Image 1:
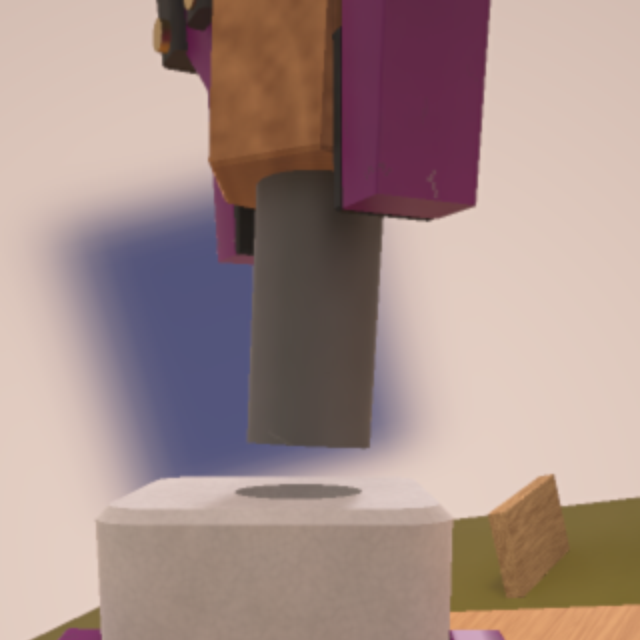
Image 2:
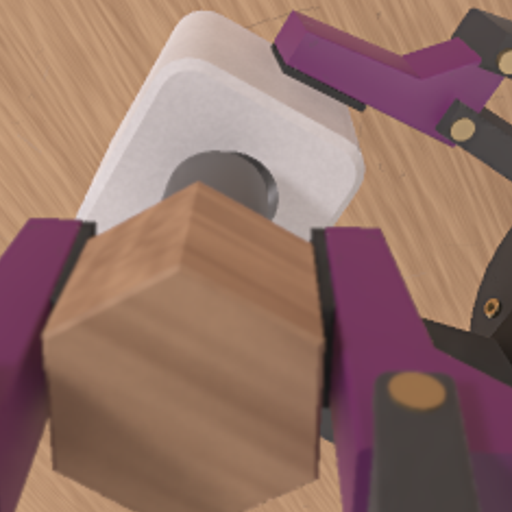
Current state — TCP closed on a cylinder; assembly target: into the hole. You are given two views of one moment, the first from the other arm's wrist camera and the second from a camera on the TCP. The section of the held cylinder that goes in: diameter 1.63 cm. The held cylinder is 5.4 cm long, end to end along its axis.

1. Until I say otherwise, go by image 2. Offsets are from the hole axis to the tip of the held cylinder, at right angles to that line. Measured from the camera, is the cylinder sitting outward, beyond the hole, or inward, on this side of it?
Inward
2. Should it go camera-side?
No.
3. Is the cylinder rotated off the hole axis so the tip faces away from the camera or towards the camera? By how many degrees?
away, 4°
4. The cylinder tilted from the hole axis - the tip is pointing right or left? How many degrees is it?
right, 1°
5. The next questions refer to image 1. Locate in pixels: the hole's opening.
[298, 490]
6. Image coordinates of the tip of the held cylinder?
[308, 445]
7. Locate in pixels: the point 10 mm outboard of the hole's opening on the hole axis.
[297, 413]
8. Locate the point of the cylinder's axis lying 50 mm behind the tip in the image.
[328, 37]
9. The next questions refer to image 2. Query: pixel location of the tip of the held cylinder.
[216, 199]
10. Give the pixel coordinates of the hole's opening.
[228, 198]
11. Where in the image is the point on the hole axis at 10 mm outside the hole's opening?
[225, 225]
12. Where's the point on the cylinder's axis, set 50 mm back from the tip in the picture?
[186, 385]
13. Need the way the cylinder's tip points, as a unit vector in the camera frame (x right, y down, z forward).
[0.05, -0.27, 0.96]
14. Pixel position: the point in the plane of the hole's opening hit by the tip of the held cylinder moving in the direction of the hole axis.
[218, 184]
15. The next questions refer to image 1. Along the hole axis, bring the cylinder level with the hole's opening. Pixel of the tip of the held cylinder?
[308, 488]
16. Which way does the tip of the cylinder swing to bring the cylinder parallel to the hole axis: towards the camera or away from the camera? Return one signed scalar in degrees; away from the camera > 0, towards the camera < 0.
2
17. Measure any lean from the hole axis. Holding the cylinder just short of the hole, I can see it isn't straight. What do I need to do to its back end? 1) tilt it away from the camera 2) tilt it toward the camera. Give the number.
2
